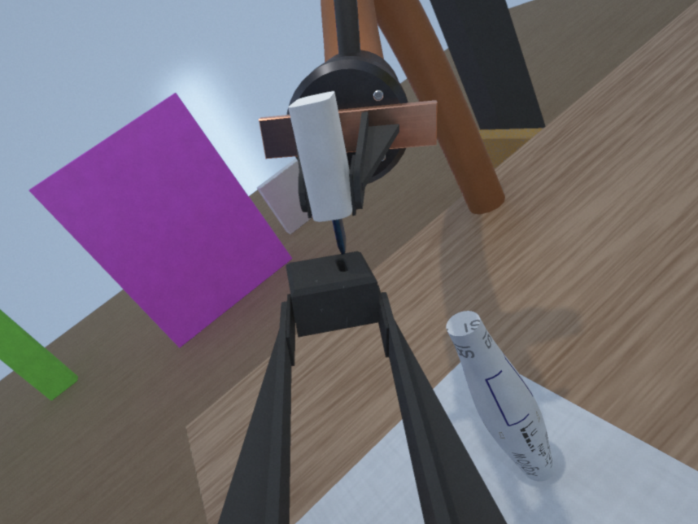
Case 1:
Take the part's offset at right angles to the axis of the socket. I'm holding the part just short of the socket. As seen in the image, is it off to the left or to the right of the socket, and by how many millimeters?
To the right, 1.2 mm
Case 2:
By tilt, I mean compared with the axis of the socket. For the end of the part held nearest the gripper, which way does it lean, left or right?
left
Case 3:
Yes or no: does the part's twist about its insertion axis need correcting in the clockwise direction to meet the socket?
No
